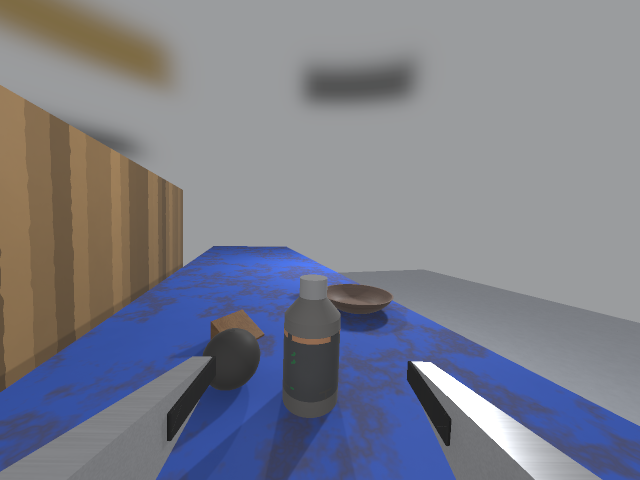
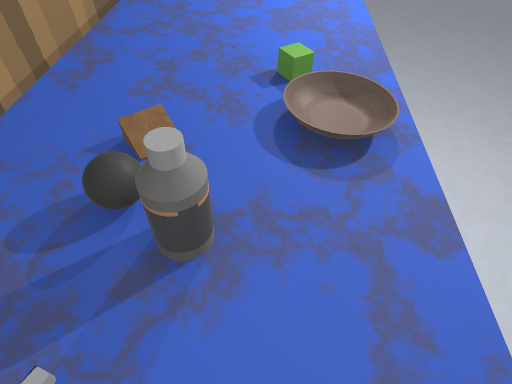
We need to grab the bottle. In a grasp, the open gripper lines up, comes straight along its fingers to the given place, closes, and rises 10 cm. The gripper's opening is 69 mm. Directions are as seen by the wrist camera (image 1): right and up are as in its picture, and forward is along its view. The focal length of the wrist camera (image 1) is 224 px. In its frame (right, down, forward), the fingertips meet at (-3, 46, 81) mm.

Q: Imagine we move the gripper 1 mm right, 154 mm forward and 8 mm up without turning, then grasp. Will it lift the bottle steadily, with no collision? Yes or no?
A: Yes

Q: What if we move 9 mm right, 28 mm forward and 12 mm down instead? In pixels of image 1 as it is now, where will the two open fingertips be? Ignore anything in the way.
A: (261, 357) and (403, 360)
